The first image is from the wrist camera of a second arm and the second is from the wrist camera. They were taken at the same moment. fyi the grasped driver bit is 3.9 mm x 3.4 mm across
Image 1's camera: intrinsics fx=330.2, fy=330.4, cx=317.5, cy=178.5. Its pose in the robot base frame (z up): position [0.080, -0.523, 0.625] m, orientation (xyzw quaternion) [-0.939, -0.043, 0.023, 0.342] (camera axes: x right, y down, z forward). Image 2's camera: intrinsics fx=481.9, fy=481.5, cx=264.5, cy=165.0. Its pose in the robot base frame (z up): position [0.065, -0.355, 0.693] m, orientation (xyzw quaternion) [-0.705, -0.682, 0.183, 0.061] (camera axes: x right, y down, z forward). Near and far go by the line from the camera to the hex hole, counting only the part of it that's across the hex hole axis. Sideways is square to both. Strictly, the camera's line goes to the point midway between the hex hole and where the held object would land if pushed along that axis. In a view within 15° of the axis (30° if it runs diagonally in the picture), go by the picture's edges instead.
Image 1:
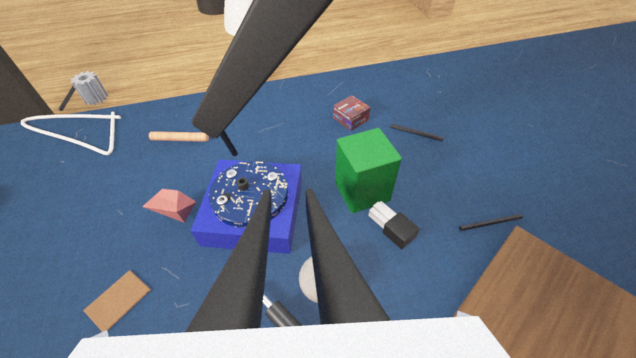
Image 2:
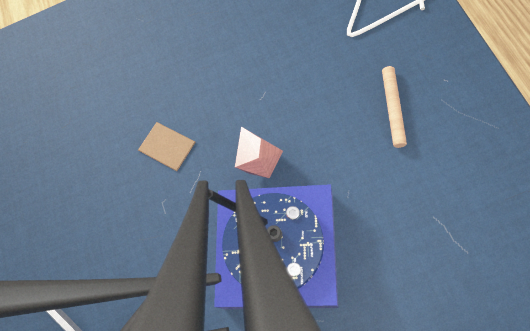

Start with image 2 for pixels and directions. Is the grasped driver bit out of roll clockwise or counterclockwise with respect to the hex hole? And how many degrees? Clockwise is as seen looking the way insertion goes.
Unclear from this view: somewhere between 21 degrees clockwise and 9 degrees counterclockwise. A closer look or another angle would help.
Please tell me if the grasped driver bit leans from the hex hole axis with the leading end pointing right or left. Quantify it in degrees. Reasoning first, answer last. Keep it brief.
Leading end at (264, 222)
30 mm back along its center line: (230, 204)
If it were straight, that would be at (250, 204)
The difference has a component of 21.3 px left
At about 2.5 px/mm, that's 21.3 / 2.5 = 8.5 mm
Its top leans asin(8.5 / 30) = 16° that way, so its leading end points right
Final answer: Right, 16 degrees
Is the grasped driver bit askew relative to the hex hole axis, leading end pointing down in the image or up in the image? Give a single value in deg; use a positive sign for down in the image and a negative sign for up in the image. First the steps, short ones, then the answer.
Leading end at (264, 222)
30 mm back along its center line: (230, 204)
If it were straight, that would be at (250, 204)
The difference has a component of 1.7 px up in the image
At about 2.48 px/mm, that's 1.7 / 2.48 = 0.7 mm
Its top leans asin(0.7 / 30) = 1° that way, so its leading end points down in the image
Final answer: +1
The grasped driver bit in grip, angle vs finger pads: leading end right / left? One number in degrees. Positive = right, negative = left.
+31
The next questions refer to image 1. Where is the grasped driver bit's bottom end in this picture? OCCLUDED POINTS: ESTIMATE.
(235, 153)
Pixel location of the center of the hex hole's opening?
(242, 181)
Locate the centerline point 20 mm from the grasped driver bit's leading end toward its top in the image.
(224, 136)
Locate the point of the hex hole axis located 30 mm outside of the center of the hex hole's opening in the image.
(232, 148)
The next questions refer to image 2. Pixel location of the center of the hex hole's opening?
(273, 232)
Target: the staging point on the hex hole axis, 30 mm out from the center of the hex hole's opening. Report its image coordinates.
(262, 218)
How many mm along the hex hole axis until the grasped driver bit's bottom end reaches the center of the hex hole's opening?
25.3 mm
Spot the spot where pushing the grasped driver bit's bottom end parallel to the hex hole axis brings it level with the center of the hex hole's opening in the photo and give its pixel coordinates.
(273, 233)
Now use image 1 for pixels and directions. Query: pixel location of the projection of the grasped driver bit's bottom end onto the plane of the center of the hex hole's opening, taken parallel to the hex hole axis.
(243, 181)
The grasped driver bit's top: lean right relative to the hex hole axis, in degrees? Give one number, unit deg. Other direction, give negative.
-8
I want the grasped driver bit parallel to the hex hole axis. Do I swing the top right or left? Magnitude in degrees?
Right, 8 degrees
